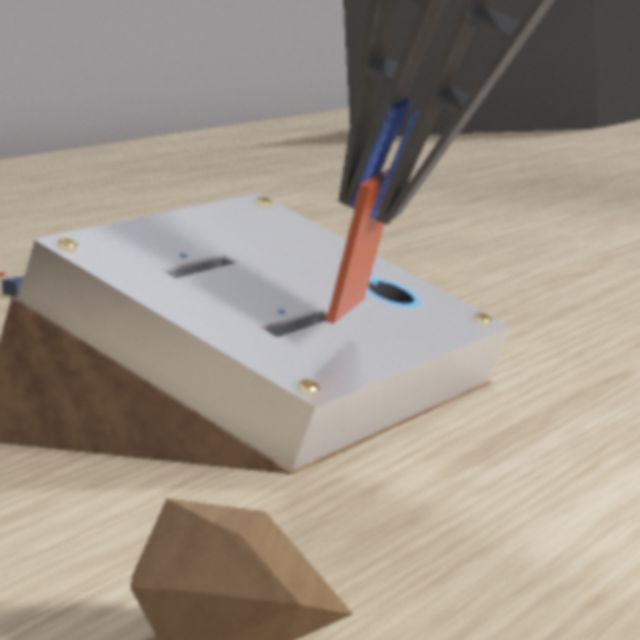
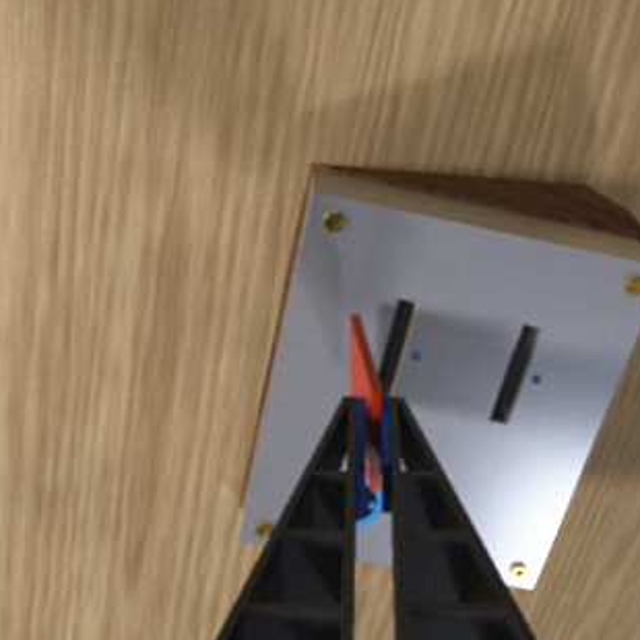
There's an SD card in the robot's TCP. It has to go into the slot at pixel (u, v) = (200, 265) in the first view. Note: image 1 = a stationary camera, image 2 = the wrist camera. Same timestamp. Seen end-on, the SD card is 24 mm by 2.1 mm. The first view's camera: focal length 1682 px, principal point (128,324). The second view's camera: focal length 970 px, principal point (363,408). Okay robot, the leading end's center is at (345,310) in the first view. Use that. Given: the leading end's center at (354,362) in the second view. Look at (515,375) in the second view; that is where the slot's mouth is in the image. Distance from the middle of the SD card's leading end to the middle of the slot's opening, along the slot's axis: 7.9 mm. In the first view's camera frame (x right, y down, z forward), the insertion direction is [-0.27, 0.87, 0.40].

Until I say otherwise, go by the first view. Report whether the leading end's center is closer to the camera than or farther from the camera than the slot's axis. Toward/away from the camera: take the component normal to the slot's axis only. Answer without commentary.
Closer
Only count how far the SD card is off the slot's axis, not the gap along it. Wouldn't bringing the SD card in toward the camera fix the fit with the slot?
No
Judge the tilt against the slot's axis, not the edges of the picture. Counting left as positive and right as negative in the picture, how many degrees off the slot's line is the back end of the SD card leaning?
5°
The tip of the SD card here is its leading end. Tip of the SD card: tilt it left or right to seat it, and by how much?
Left by 5°
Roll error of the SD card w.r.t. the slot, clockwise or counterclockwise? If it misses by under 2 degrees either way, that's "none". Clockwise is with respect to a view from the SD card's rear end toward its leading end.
Counterclockwise
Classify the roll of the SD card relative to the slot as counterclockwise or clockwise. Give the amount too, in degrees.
Counterclockwise, 13 degrees
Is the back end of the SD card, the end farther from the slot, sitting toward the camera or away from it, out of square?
Away from it
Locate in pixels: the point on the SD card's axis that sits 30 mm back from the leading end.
(378,184)
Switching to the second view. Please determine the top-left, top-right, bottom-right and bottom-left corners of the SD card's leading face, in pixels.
(349,314), (359,313), (359,407), (349,407)
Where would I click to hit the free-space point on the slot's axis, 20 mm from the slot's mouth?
(530,419)
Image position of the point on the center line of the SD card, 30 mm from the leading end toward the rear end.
(374,437)
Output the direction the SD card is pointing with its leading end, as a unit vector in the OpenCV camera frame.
[-0.14, -0.53, 0.83]
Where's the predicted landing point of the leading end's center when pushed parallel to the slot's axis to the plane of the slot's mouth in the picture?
(353,345)
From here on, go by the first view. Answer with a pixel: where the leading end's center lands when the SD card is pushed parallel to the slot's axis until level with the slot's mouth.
(334,341)
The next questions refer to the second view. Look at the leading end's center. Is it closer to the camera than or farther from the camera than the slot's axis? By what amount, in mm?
Closer, 16.8 mm
